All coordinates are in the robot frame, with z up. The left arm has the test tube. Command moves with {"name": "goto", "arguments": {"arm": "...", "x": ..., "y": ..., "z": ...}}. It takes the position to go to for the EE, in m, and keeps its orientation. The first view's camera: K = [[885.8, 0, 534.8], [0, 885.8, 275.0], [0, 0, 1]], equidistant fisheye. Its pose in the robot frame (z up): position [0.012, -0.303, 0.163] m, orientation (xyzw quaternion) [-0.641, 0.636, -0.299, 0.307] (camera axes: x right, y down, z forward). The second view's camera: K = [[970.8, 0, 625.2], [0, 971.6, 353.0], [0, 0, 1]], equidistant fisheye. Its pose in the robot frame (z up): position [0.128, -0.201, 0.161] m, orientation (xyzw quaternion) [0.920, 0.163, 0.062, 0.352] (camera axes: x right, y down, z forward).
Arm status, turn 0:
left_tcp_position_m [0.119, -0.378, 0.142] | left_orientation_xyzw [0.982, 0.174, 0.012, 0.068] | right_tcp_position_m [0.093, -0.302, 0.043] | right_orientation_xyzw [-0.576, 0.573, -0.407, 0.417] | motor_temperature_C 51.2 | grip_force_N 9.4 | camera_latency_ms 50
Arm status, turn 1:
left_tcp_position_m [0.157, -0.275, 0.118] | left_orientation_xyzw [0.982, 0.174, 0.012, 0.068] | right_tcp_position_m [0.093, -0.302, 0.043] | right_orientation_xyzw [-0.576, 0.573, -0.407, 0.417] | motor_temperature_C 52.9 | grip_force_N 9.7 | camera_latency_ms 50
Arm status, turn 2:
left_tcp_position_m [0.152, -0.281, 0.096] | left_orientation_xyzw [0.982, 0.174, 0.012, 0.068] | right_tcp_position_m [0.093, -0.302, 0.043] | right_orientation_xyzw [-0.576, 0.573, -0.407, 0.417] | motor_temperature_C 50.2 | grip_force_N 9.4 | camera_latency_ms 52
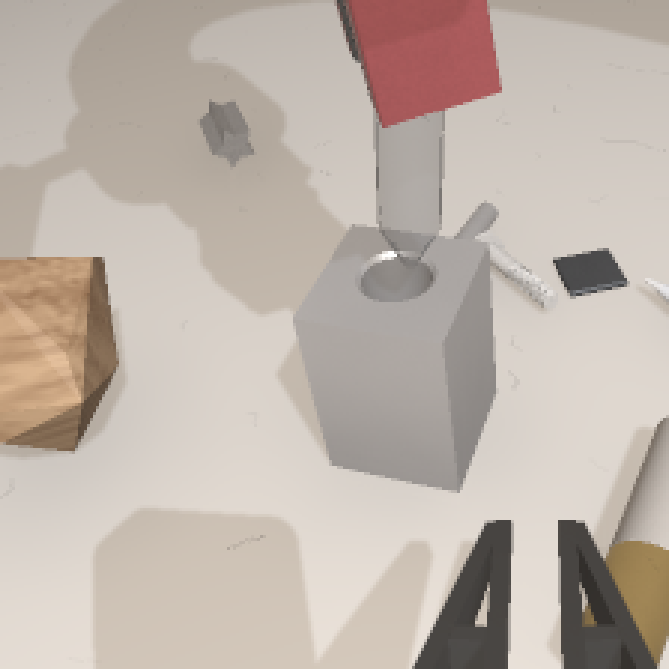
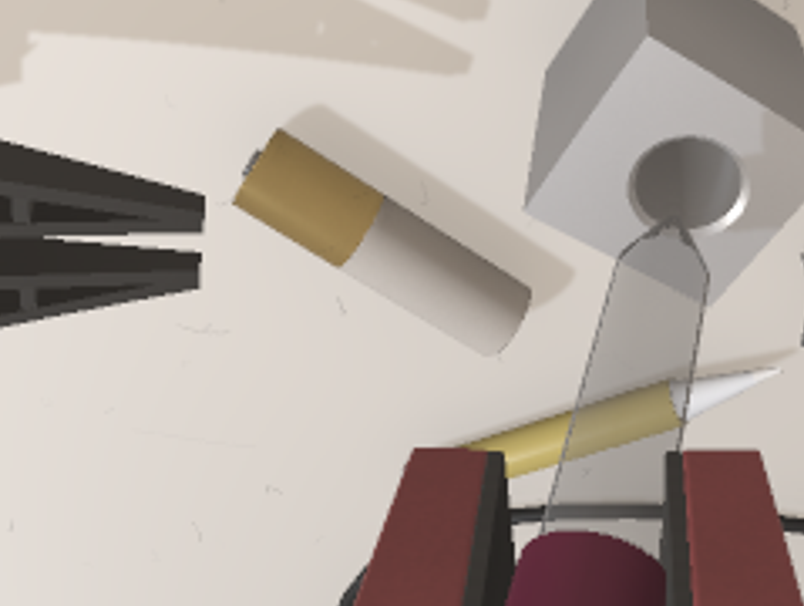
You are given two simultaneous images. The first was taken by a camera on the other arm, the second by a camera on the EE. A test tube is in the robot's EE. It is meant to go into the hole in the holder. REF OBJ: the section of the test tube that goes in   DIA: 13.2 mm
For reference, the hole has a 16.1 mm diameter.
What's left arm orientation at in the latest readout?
[0.982, 0.174, 0.012, 0.068]
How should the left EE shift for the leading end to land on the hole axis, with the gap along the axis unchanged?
{"name": "goto", "arguments": {"arm": "left", "x": 0.153, "y": -0.277, "z": 0.096}}
